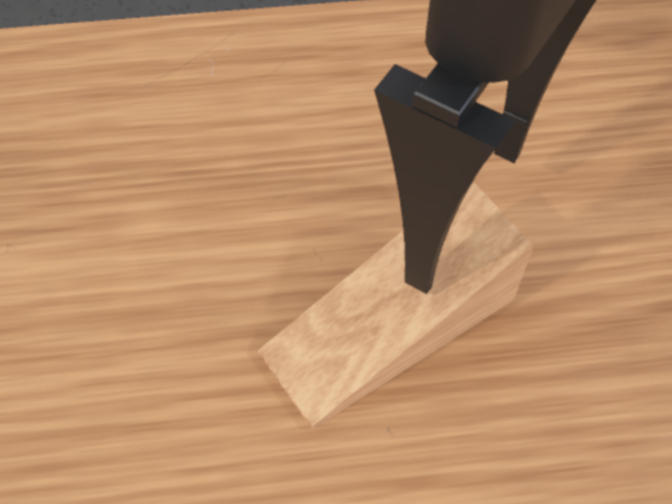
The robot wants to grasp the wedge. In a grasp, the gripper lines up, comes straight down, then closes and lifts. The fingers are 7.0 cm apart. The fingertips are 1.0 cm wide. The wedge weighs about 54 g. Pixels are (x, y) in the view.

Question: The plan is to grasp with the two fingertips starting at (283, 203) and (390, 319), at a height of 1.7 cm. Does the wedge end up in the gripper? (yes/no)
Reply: no
